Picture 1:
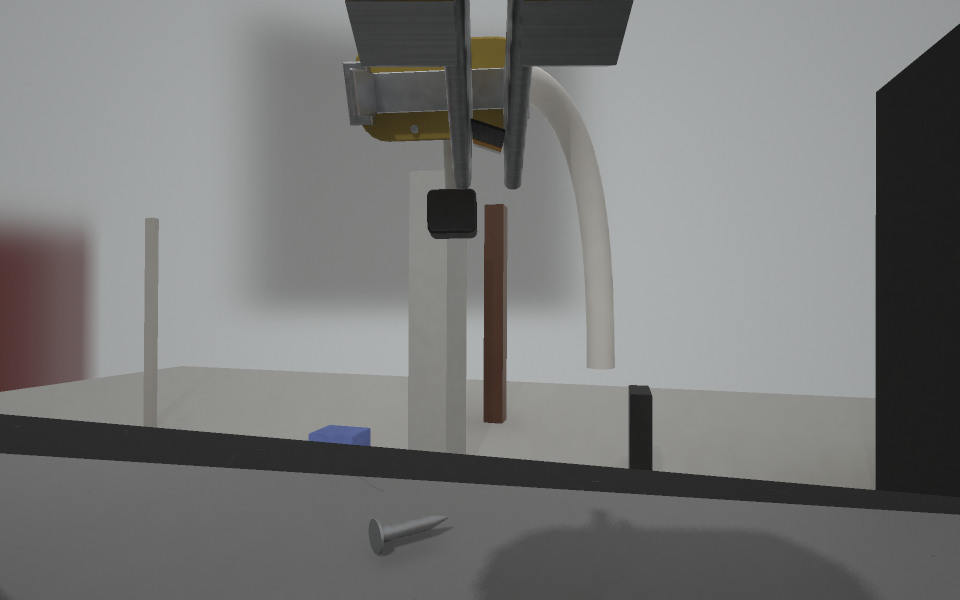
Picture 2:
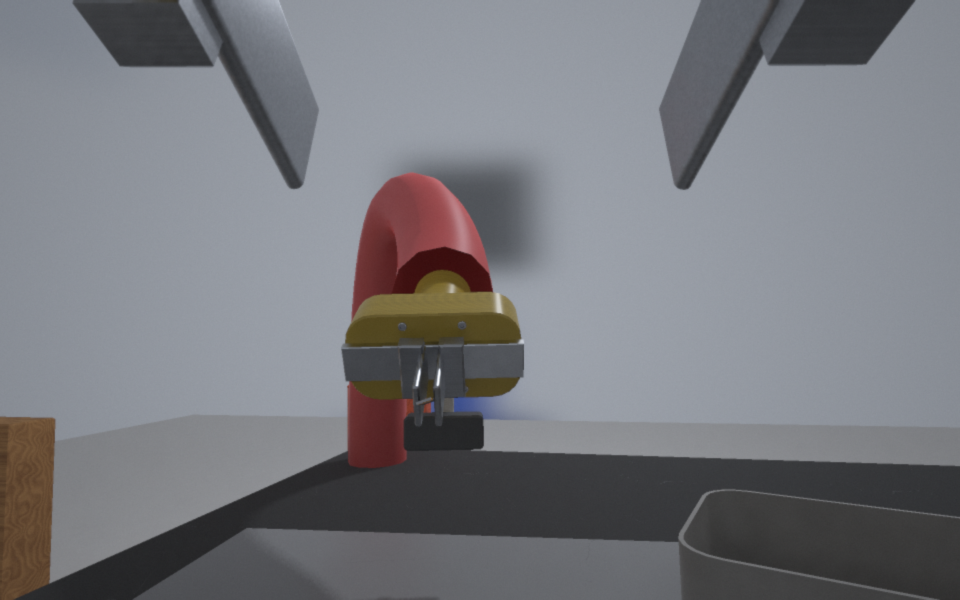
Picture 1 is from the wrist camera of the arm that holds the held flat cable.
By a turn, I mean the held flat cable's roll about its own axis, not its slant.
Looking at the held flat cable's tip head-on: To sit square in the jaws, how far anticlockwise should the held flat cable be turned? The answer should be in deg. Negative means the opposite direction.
-18
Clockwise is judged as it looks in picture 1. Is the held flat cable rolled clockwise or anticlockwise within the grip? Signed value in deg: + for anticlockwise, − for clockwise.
-18
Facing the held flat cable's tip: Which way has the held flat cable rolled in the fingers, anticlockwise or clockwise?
anticlockwise
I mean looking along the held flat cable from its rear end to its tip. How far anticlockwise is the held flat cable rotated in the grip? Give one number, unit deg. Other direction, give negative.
-18
